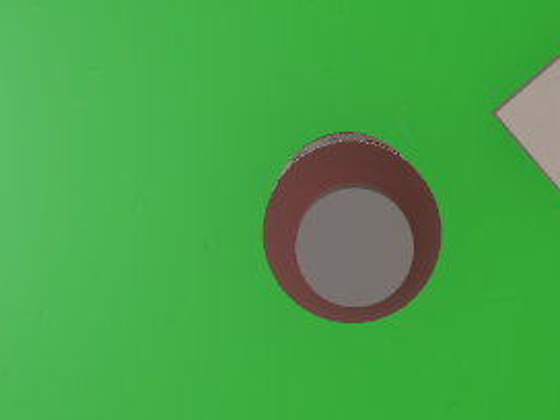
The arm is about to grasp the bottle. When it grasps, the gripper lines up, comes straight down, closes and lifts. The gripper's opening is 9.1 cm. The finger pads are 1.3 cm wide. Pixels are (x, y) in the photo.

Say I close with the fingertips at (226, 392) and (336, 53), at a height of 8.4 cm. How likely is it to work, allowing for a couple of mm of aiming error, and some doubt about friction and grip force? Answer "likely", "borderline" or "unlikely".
unlikely
